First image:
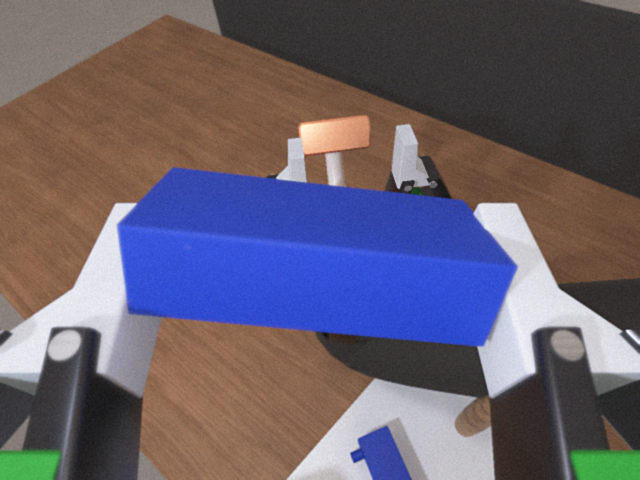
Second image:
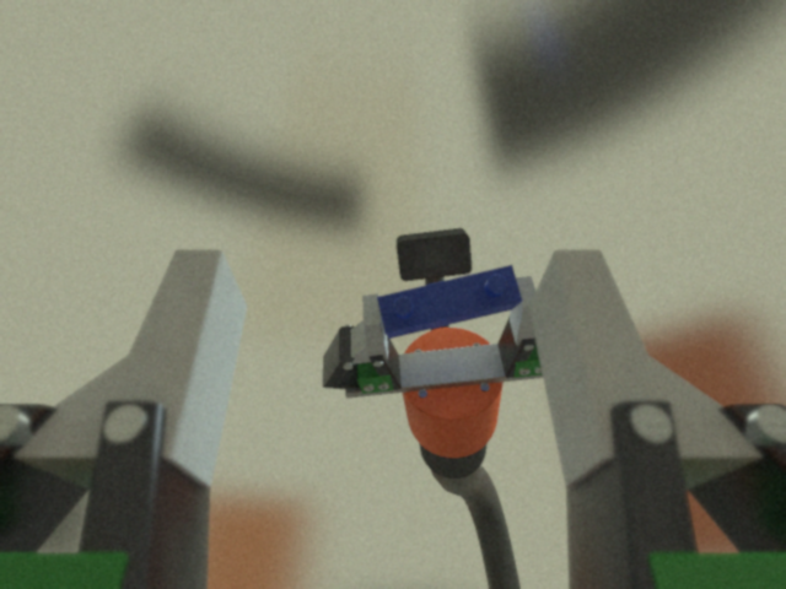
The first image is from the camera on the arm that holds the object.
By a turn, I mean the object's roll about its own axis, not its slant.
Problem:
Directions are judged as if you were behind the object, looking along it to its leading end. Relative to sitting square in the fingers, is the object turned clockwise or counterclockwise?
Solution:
clockwise

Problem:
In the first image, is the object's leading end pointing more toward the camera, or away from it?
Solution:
away

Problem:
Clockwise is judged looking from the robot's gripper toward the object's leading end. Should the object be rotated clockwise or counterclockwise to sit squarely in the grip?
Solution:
counterclockwise
